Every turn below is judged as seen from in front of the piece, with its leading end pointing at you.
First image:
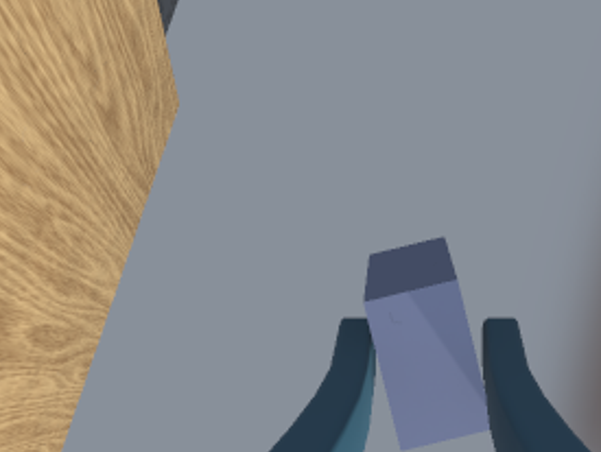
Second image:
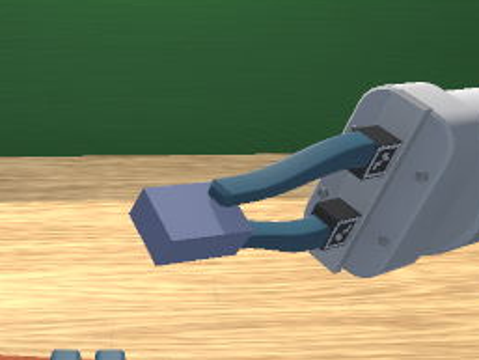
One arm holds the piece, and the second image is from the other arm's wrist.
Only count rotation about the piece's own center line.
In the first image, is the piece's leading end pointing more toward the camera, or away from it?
Away
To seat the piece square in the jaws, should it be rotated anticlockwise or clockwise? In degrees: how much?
13.3° anticlockwise
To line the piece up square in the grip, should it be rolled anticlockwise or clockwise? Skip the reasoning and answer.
Anticlockwise
